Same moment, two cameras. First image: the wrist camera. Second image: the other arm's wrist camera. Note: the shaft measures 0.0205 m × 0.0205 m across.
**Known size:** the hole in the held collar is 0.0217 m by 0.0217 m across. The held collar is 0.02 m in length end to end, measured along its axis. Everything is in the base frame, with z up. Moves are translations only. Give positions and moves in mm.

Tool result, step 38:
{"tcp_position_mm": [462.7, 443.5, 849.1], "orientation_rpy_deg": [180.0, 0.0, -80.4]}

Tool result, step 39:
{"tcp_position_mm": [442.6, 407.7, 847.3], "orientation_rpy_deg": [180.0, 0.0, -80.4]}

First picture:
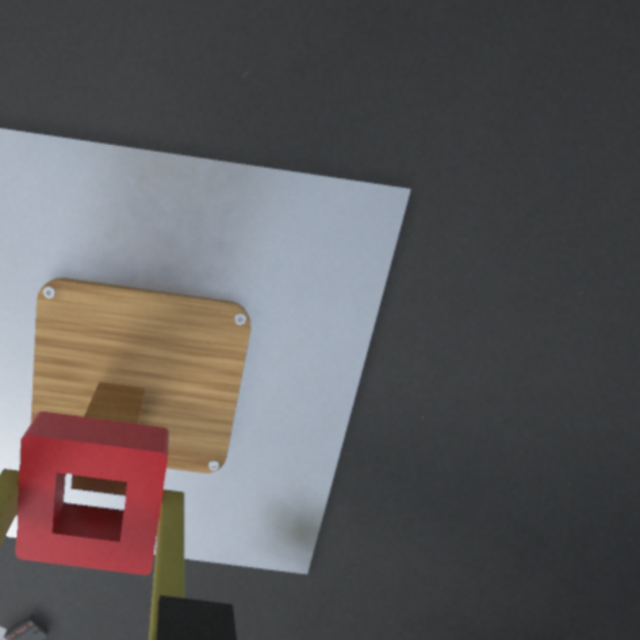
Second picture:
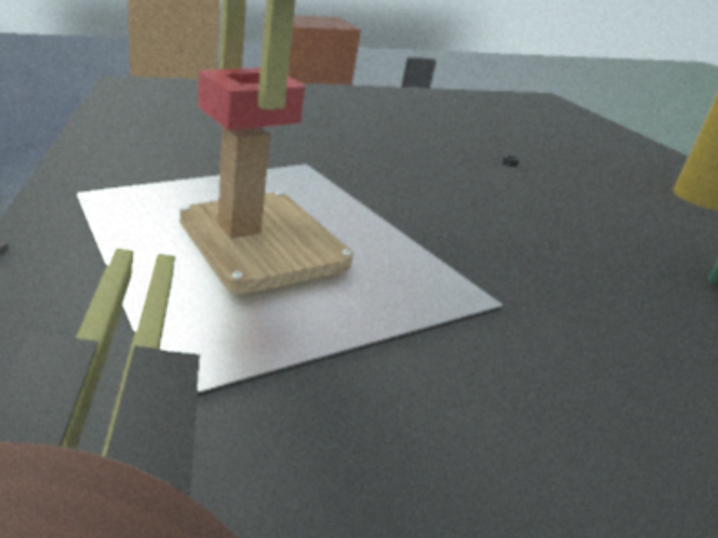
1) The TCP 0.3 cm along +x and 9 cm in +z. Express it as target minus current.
[3.0, 0.0, 90.0]

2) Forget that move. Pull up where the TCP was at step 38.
[462.7, 443.5, 849.1]
